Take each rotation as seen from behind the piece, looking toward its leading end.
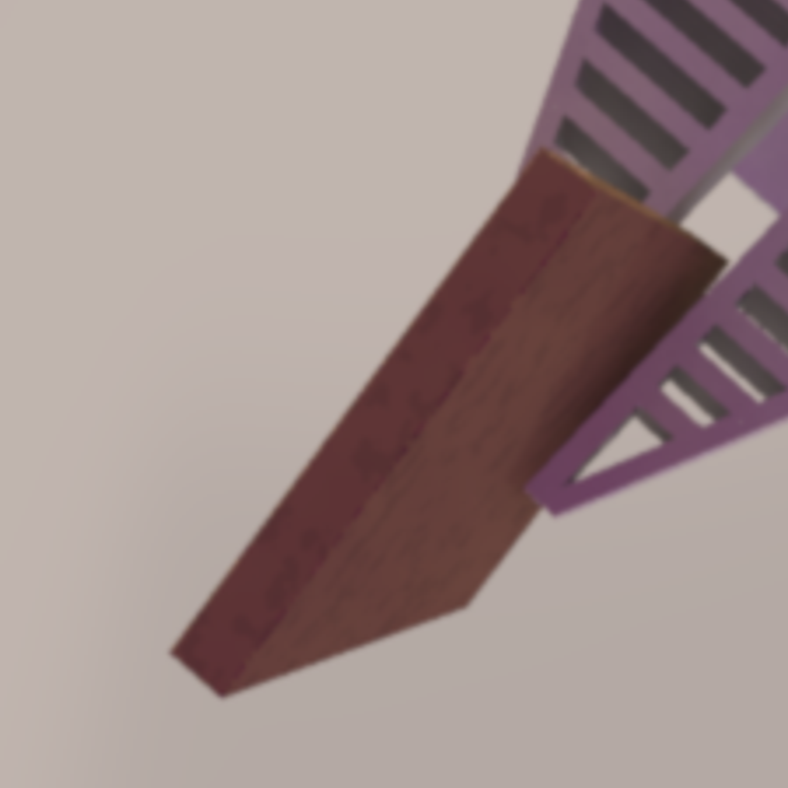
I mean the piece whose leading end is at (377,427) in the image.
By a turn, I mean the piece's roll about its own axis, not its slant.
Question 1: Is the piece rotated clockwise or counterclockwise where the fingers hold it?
clockwise
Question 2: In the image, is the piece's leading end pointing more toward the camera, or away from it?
toward
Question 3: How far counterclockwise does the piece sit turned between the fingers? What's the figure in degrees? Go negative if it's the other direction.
-5.7
